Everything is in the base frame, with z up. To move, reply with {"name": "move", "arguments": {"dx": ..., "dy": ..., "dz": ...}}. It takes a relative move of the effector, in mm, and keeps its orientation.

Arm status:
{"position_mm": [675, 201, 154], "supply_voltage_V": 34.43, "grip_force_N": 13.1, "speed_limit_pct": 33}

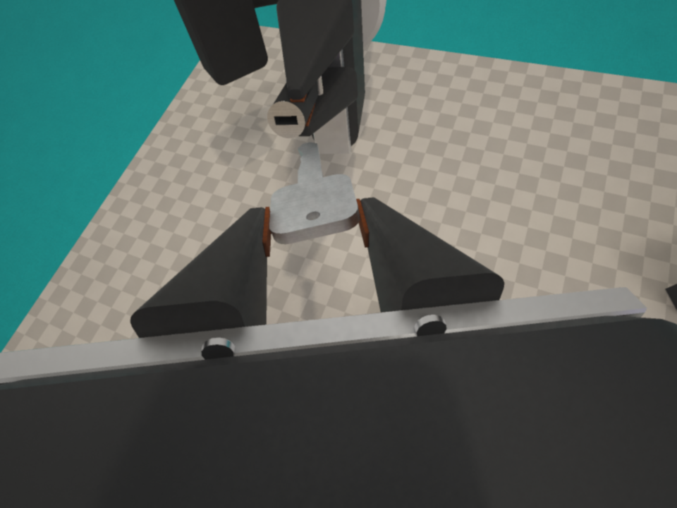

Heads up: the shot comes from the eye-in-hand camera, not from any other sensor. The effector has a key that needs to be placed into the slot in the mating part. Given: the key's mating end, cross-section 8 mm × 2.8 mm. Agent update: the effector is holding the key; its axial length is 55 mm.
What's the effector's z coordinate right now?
154 mm
